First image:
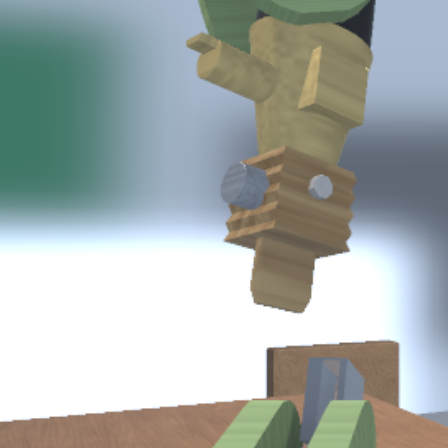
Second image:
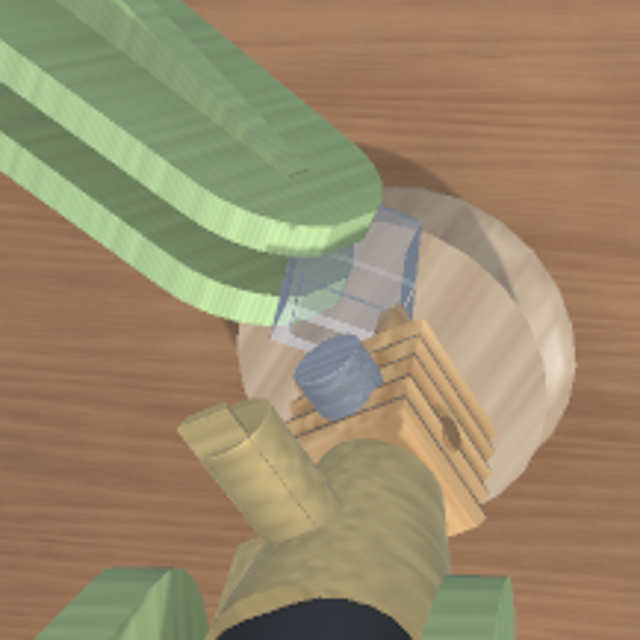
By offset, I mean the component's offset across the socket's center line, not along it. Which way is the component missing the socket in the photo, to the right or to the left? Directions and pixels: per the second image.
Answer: It's missing it to the right.
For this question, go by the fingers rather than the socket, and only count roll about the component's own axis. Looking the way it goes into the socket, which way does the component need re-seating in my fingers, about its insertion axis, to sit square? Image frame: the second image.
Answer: Clockwise
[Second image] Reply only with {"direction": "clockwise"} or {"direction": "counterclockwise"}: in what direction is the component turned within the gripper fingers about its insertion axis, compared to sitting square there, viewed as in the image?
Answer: {"direction": "counterclockwise"}
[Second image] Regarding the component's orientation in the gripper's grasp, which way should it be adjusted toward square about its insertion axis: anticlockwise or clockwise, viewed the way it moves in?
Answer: Clockwise
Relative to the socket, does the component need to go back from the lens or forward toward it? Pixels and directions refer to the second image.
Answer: Back from the lens, 8.5 mm.
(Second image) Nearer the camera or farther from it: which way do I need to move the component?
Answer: Farther from it.
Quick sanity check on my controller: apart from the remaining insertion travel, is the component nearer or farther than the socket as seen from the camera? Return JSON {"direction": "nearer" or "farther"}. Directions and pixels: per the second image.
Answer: {"direction": "nearer"}
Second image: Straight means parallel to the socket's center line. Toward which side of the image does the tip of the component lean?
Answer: Right
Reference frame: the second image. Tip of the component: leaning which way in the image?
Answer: Right
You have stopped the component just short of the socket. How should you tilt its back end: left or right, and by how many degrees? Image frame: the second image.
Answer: Right, 4°
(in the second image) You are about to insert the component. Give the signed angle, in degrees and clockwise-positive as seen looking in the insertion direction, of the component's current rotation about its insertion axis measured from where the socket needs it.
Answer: +38°
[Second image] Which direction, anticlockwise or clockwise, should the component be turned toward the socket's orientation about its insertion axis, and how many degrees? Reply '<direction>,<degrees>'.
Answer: anticlockwise,38
